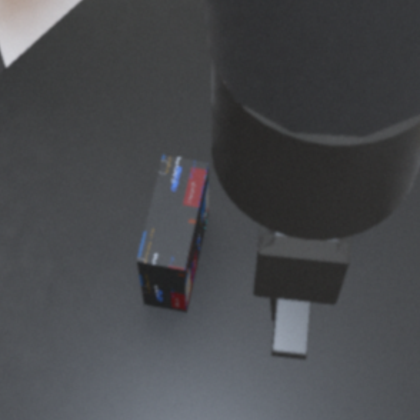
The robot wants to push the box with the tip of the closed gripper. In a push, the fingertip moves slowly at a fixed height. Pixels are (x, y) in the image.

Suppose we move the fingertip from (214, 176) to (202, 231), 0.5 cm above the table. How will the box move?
It slides, and turns clockwise by about 10° (seen from above).
